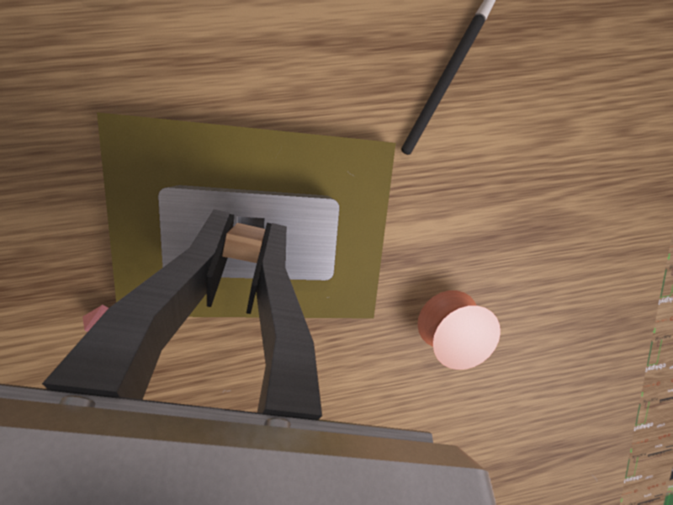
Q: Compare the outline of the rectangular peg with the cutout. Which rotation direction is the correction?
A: Counterclockwise
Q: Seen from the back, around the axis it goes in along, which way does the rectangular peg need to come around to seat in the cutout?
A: Counterclockwise
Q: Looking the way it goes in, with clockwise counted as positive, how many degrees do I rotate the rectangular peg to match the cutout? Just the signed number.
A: -10.4
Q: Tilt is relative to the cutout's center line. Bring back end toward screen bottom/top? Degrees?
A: Toward screen bottom, 2.8°
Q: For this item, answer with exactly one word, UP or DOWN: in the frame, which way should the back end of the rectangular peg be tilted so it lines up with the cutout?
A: DOWN
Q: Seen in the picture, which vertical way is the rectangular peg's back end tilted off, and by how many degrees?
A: Up, 2.8°
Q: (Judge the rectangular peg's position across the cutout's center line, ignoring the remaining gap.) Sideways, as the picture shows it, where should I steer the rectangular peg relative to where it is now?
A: Further left
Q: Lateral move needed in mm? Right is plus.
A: -0.8 mm
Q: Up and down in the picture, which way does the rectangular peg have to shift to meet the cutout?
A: Up
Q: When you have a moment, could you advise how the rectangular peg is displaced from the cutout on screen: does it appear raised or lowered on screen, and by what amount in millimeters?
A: Lowered, 0.9 mm
